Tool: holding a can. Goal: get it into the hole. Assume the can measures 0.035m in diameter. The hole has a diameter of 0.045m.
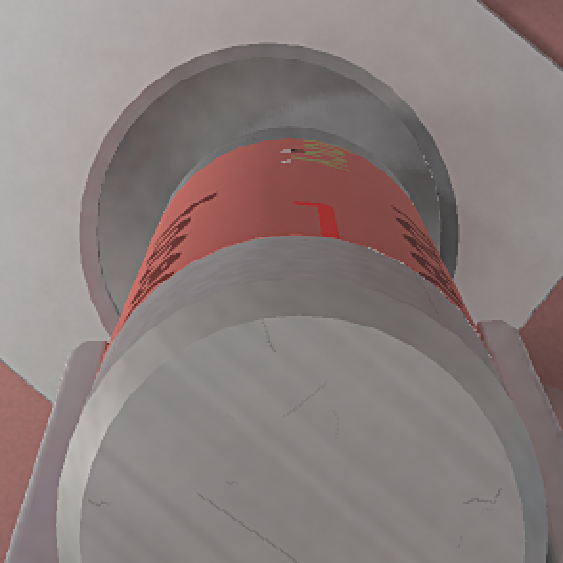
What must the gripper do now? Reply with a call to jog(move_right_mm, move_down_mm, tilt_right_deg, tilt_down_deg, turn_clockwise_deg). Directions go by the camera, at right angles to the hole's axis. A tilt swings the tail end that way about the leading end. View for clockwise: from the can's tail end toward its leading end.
jog(-2.8, -3.5, 0, 0, 0)
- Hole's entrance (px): (268, 233)
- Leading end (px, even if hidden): (290, 260)
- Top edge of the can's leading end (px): (290, 140)
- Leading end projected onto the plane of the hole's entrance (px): (290, 260)
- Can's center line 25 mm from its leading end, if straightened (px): (294, 320)
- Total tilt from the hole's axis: 0.4 deg
